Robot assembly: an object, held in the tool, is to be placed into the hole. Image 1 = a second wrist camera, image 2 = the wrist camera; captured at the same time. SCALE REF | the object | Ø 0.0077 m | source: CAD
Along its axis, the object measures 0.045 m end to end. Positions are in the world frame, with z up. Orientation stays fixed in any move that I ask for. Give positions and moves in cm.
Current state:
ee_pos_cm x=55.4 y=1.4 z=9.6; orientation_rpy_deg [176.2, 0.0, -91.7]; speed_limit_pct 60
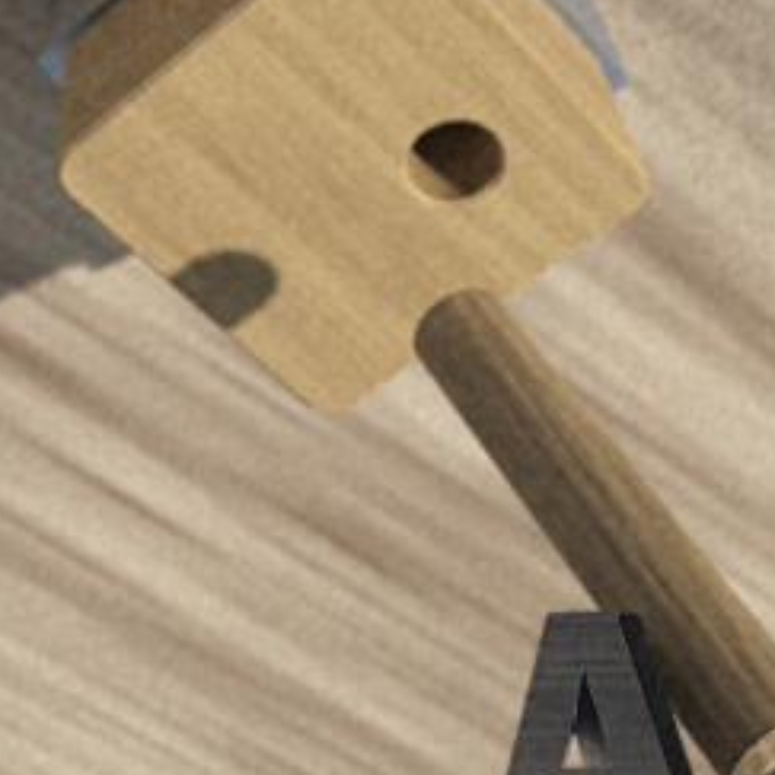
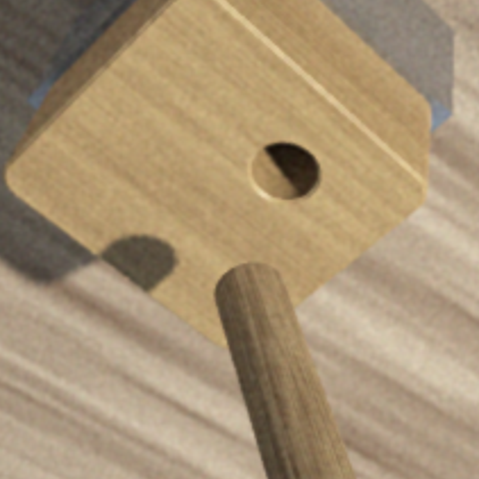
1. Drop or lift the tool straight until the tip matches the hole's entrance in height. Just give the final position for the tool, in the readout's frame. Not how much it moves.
x=55.4 y=1.4 z=7.8
